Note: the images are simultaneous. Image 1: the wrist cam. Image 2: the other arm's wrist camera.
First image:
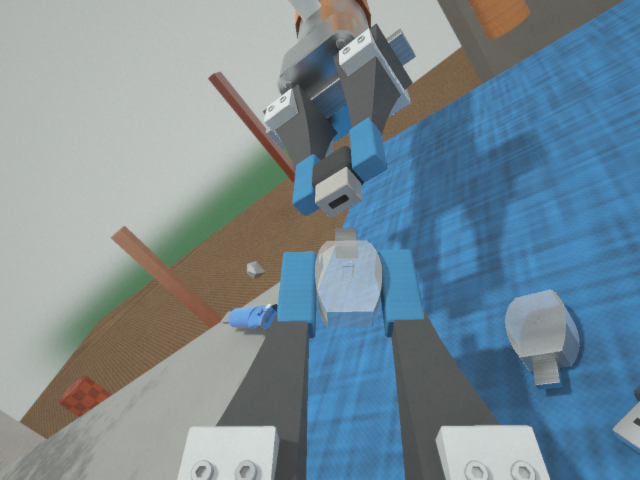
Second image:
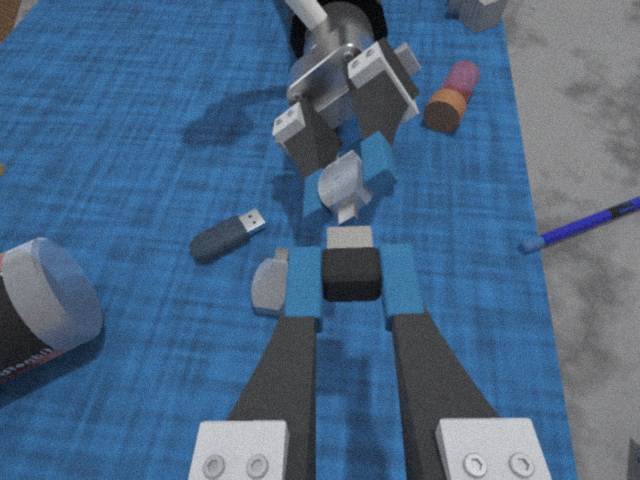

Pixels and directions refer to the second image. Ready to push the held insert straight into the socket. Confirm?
No. Roll the held insert 35° anticlockwise, as seen from its back end. Shift the held insert 4.2 mm nearer to the camera. Then guide it straight in.

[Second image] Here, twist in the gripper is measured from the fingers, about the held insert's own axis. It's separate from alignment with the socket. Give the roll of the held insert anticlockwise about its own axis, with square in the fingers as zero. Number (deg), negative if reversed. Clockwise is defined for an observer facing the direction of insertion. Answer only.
0

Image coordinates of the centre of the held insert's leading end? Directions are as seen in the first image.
(345, 230)

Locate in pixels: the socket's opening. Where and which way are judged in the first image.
(338, 201)

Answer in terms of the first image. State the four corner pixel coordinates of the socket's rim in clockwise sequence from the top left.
(327, 204), (345, 194), (349, 199), (332, 209)

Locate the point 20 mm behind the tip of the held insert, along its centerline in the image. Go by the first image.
(347, 273)

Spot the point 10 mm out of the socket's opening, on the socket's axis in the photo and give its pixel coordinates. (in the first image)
(339, 219)

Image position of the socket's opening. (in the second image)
(349, 236)

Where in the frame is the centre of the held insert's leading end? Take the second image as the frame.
(348, 222)

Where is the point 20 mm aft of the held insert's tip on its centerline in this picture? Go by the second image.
(346, 189)

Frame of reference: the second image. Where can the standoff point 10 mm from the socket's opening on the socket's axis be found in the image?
(347, 217)

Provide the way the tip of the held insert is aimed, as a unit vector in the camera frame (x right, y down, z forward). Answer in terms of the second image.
[-0.01, 0.71, -0.70]

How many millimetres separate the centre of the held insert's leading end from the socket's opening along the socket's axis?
11.9 mm

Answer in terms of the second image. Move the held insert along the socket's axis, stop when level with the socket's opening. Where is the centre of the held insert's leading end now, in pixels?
(349, 244)

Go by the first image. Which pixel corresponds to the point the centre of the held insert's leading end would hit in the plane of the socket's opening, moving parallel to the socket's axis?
(344, 208)

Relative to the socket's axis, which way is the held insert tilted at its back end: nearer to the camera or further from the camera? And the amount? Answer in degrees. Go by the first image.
0°
